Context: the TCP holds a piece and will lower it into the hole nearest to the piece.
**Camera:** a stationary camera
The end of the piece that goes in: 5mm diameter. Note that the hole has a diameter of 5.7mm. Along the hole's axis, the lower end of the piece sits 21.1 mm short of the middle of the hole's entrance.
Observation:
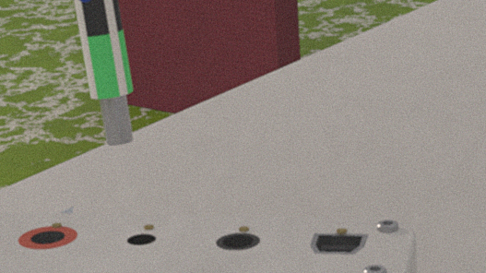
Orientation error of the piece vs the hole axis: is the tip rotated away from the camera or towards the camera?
Towards
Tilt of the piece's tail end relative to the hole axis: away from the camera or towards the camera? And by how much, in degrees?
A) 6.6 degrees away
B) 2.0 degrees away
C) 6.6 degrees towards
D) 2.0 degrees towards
A
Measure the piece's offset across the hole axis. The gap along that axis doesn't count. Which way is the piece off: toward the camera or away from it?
Toward the camera, 3.2 mm.
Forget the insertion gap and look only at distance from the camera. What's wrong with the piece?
Too close to the camera.
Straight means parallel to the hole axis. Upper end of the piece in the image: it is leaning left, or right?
left
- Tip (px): [120, 142]
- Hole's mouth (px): [141, 239]
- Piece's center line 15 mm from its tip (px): [106, 62]
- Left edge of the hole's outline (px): [126, 241]
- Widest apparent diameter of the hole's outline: 29 px
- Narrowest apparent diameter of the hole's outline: 11 px
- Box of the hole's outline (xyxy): [126, 233, 156, 245]
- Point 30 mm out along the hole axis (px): [127, 90]
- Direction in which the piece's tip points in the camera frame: [0.15, 0.96, 0.24]
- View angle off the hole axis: 67.5 degrees
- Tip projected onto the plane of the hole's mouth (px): [130, 247]
